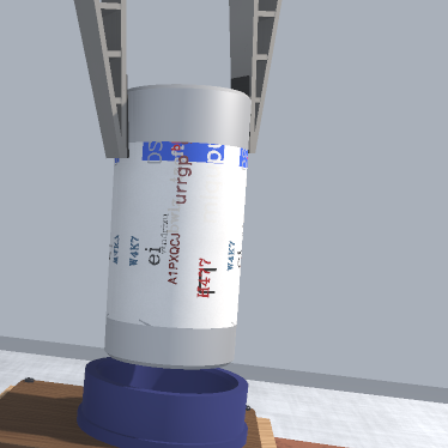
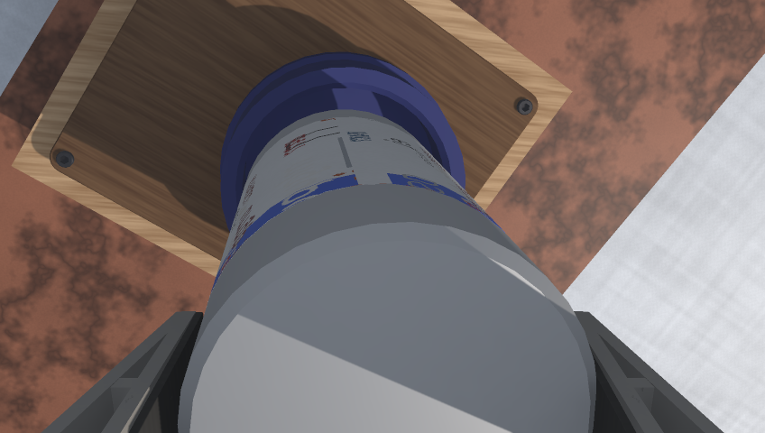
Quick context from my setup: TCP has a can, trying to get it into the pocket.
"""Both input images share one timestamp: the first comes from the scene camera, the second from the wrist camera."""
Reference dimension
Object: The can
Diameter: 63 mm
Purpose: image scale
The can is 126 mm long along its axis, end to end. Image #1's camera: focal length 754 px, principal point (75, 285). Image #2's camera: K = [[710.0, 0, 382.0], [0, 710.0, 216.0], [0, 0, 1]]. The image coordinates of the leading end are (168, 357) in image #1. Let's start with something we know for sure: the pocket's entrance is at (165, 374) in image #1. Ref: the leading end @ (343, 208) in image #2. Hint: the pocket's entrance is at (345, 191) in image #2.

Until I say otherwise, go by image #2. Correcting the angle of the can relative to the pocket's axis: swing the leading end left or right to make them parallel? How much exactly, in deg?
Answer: 0°
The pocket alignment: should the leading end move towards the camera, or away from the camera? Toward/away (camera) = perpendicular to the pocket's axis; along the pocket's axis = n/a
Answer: towards
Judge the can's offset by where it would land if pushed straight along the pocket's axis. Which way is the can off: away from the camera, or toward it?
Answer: away
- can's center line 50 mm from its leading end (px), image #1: (174, 255)
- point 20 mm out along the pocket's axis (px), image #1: (169, 334)
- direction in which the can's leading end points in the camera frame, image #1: [-0.05, 1.00, 0.08]
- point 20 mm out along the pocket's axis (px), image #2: (350, 210)
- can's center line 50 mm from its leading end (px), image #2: (356, 260)
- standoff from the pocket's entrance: 9 mm
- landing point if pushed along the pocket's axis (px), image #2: (341, 199)
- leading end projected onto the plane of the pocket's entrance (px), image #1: (166, 375)
